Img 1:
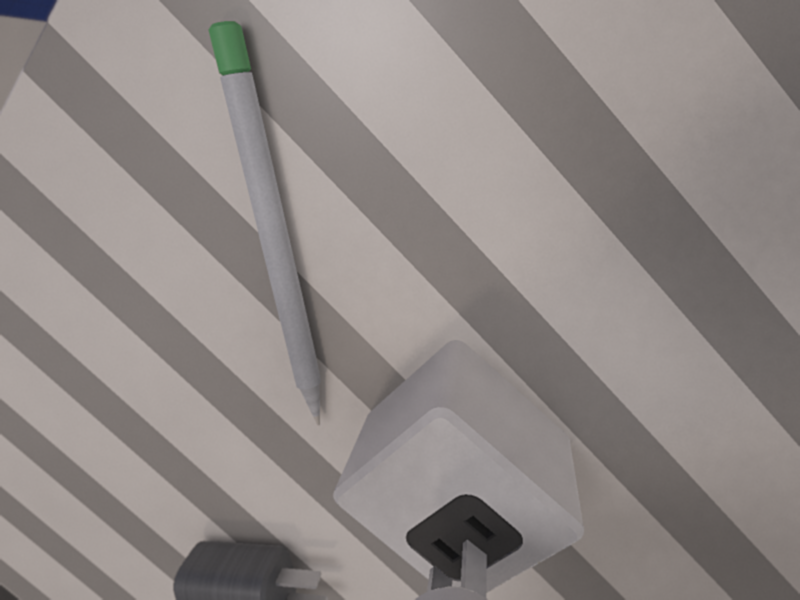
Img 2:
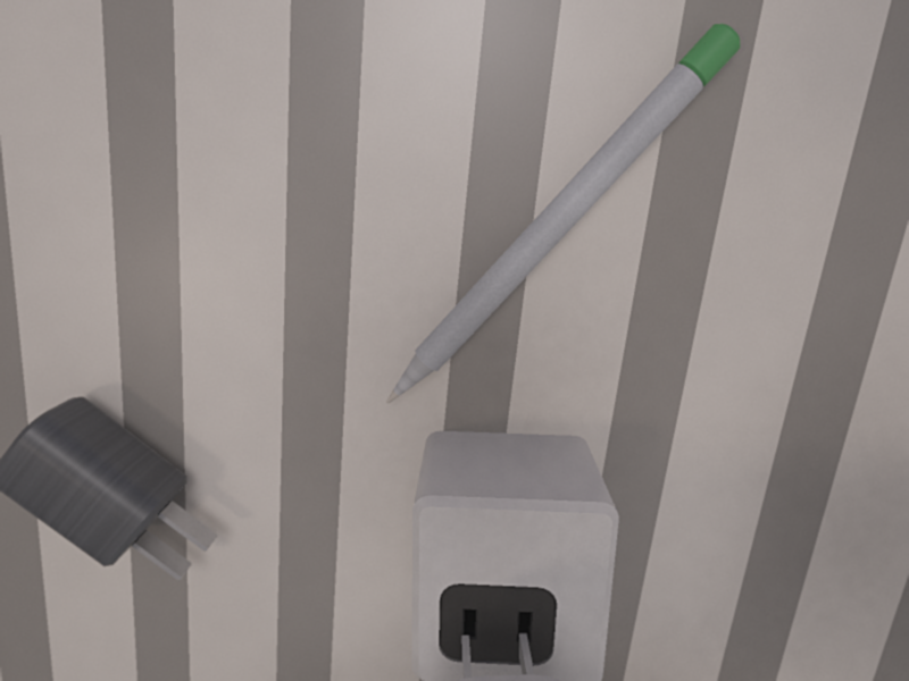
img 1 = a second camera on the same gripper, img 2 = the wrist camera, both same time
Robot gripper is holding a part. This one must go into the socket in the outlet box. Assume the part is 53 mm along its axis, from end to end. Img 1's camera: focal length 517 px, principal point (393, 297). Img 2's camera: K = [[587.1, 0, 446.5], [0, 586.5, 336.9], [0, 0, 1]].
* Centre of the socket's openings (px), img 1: (462, 539)
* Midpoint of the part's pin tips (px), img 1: (457, 560)
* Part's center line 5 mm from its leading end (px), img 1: (456, 577)
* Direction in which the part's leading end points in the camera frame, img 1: [0.17, -0.34, 0.93]
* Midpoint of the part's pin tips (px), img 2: (494, 645)
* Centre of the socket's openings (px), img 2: (497, 625)
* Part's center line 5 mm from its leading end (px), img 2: (496, 662)
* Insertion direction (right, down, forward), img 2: [0.05, -0.25, 0.97]
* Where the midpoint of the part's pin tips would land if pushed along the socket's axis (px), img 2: (493, 625)
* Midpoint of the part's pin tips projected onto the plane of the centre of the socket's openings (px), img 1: (460, 541)
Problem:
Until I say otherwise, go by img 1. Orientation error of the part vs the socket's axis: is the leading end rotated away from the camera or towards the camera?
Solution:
Away
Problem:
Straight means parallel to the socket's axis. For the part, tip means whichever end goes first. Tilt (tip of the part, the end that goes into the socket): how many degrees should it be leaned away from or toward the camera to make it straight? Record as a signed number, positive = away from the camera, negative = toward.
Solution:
-3°
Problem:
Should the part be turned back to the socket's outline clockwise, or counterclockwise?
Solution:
clockwise
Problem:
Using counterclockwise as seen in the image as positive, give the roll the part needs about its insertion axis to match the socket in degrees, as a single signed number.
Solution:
-2
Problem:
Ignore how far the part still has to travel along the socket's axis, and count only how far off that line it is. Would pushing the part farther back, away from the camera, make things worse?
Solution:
Yes
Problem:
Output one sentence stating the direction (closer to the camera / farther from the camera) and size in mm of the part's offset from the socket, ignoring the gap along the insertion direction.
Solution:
The part is 0.7 mm farther from the camera.
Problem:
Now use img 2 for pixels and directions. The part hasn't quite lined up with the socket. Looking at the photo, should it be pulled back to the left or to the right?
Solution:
It should be pulled back to the right.
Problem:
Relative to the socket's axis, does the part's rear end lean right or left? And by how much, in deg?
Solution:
Right, 3 degrees
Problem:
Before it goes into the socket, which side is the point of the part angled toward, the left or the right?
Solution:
It's angled toward the left.
